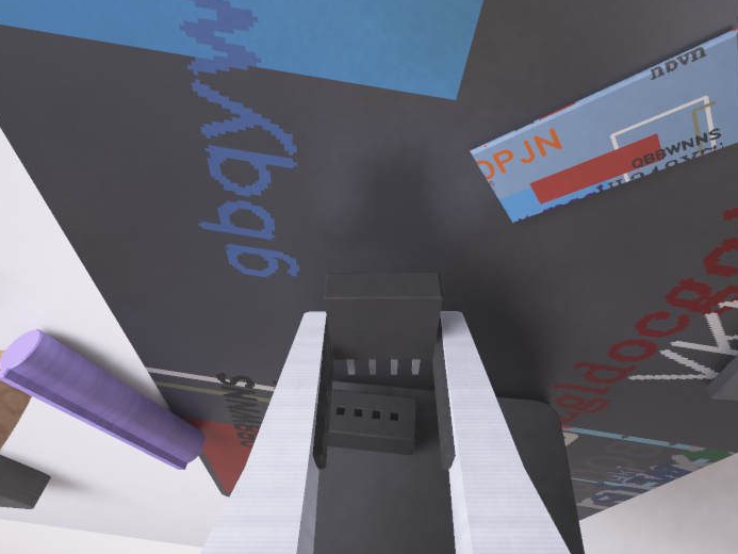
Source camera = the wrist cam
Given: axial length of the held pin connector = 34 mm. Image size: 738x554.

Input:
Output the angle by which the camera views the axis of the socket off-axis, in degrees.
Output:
22

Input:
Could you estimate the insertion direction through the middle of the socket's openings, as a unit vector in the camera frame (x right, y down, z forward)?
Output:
[0.01, 0.68, 0.73]

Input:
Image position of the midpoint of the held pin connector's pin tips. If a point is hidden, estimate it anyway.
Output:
(383, 371)

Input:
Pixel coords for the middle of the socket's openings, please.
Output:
(367, 413)

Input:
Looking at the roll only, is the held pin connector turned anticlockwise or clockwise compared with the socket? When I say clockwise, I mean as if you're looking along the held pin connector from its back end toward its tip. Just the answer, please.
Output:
Anticlockwise

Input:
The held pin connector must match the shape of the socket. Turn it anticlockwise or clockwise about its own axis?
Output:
Clockwise

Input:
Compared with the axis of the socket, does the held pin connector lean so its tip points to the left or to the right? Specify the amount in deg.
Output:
0°

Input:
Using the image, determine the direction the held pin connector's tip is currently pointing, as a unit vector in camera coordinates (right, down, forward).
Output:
[0.01, 0.68, 0.73]

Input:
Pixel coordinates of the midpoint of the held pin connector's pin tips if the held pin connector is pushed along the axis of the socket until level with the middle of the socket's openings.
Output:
(383, 412)

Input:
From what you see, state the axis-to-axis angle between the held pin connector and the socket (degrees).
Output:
0
